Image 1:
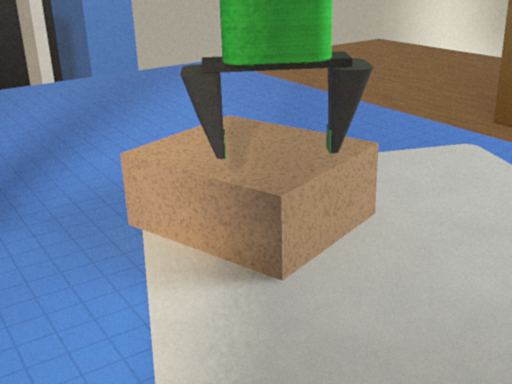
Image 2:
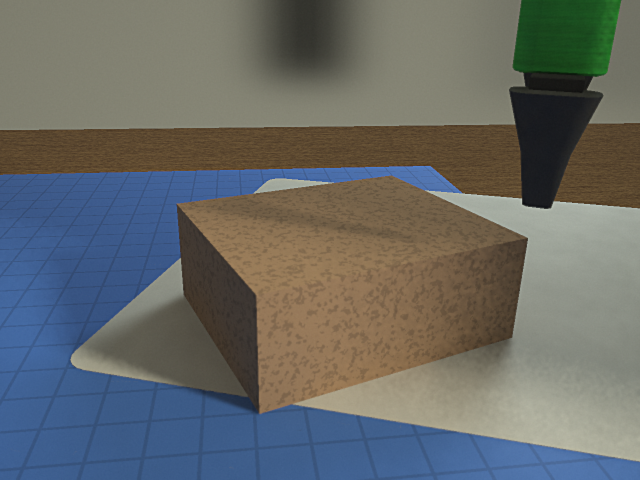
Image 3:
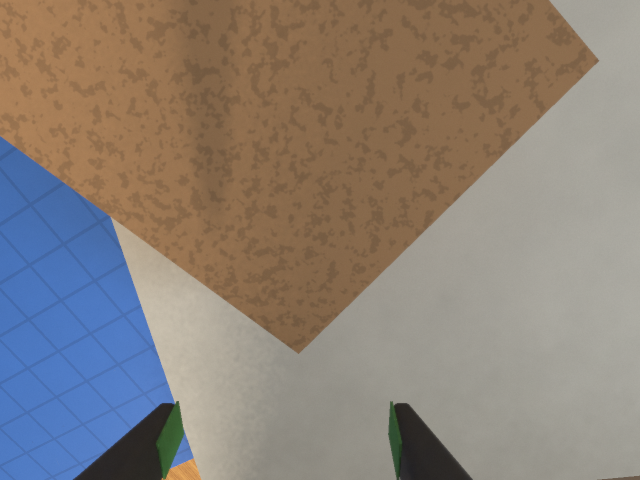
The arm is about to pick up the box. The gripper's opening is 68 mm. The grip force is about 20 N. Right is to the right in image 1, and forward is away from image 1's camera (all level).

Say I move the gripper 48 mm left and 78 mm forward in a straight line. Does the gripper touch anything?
No
